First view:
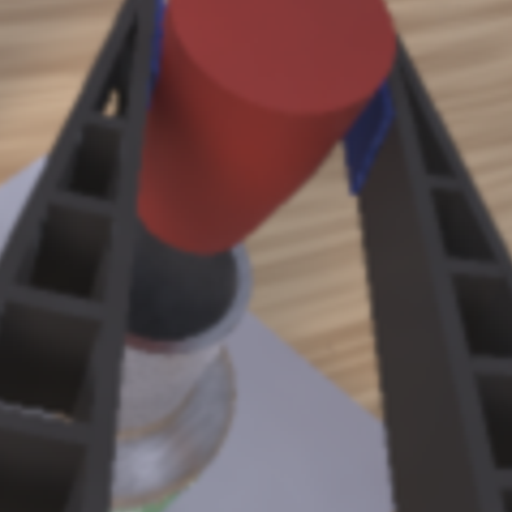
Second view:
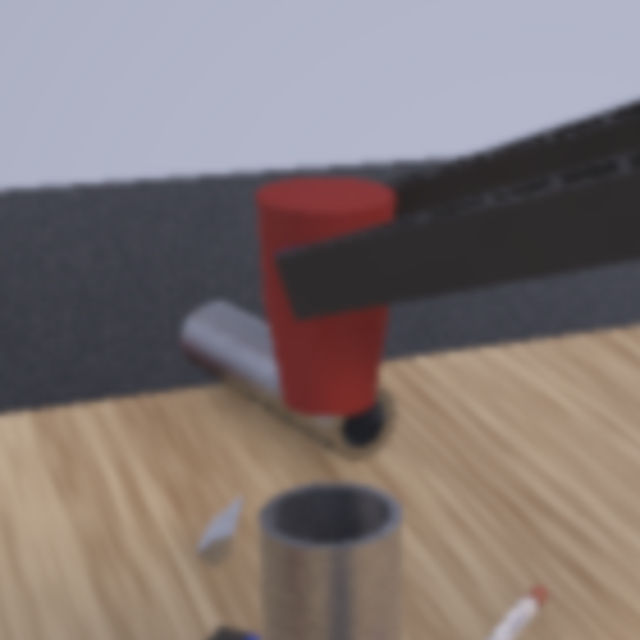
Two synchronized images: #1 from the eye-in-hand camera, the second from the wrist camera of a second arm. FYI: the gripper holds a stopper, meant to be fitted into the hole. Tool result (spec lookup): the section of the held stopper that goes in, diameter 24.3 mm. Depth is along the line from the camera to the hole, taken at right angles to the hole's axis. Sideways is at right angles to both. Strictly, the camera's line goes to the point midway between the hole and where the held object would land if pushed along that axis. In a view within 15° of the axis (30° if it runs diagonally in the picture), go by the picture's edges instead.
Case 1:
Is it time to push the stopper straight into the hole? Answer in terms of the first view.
Yes. It's lined up and straight, so slide it straight in.
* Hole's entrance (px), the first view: (160, 269)
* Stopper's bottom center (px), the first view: (198, 194)
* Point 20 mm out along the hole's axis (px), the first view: (188, 213)
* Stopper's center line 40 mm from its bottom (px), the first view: (280, 26)
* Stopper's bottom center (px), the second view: (329, 398)
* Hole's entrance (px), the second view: (331, 513)
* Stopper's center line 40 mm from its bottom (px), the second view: (326, 203)
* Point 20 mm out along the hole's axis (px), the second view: (329, 426)
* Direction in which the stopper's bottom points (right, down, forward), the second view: [-0.04, 0.93, 0.37]
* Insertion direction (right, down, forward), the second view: [-0.04, 0.93, 0.37]
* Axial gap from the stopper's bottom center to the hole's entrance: 26 mm
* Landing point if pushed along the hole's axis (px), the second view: (331, 514)
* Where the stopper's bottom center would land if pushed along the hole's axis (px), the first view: (159, 270)
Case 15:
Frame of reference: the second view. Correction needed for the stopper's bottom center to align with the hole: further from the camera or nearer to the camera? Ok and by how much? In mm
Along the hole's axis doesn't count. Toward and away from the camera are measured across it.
0 mm
